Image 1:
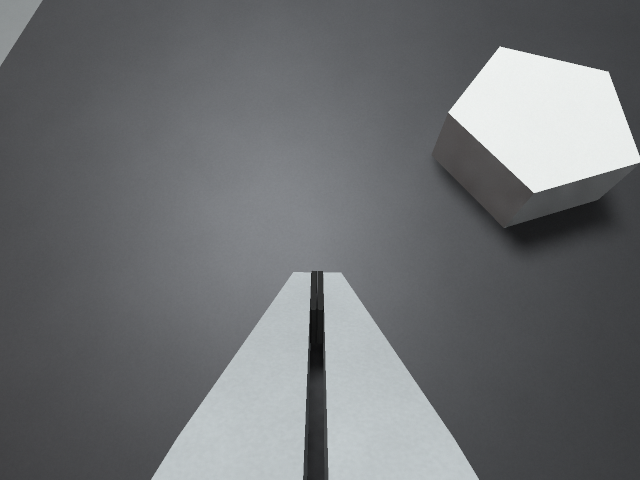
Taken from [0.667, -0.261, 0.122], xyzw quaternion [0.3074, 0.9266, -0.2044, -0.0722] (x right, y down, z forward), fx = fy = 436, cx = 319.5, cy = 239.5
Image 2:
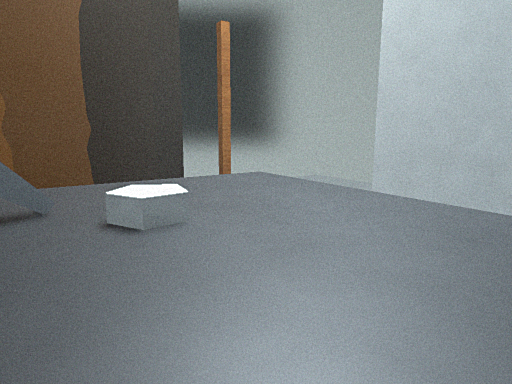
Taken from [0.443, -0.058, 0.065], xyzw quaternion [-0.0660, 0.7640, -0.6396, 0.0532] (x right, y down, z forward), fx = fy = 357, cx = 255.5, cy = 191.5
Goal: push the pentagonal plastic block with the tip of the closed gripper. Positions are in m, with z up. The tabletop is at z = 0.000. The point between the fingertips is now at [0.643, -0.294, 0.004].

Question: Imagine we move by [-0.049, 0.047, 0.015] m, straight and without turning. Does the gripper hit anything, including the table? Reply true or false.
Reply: false

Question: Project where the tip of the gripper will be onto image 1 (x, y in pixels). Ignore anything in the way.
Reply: [591, 298]

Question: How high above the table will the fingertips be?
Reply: 0.020 m

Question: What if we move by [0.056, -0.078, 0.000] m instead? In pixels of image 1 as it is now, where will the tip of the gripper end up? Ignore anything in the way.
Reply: [23, 196]
